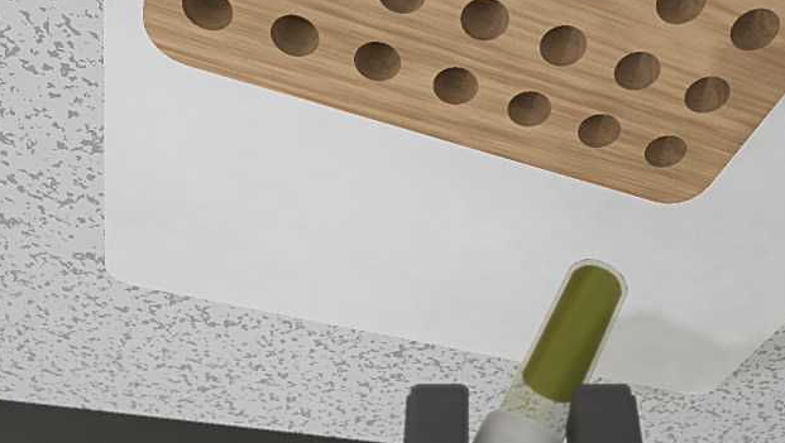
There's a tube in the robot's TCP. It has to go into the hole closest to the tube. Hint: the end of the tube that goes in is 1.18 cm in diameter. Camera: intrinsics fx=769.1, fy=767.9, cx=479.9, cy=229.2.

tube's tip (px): [599, 278]
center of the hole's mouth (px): [563, 46]
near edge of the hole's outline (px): [560, 25]
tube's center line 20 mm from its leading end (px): [560, 361]
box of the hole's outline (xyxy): [539, 25, 587, 66]
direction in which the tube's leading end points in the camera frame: [0.43, -0.69, 0.58]
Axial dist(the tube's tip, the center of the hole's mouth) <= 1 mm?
no
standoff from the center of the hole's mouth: 79 mm
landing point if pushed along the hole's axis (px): [565, 44]
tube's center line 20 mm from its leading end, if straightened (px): [612, 368]
